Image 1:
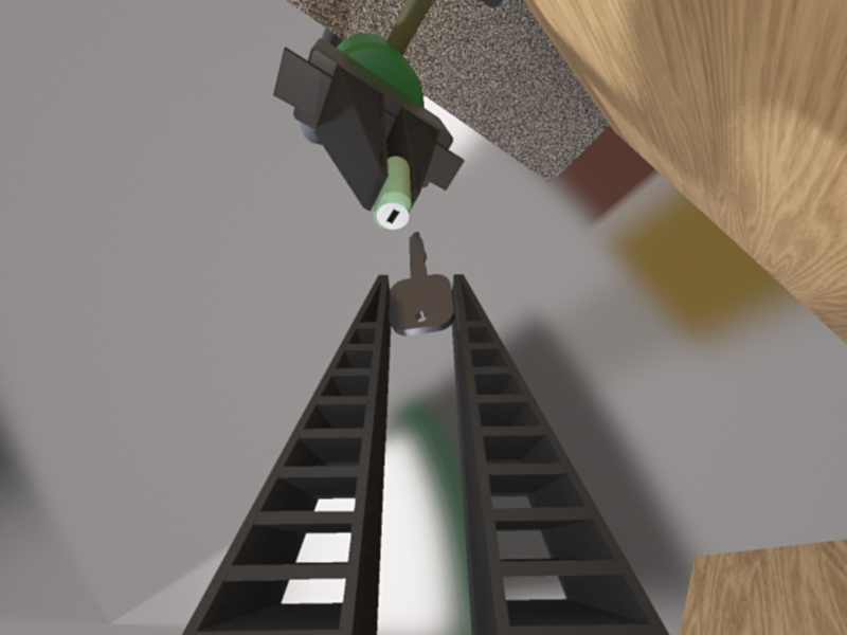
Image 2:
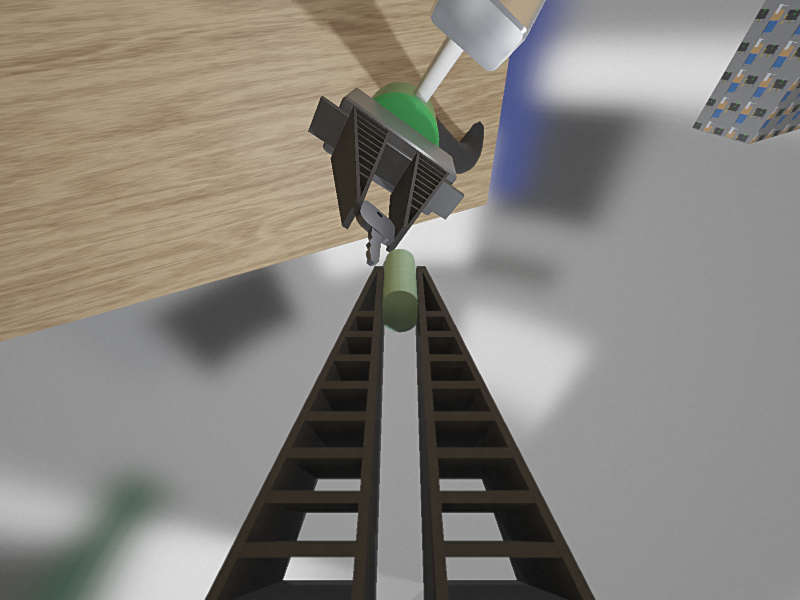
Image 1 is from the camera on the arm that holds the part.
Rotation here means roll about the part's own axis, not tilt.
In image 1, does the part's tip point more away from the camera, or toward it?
Away
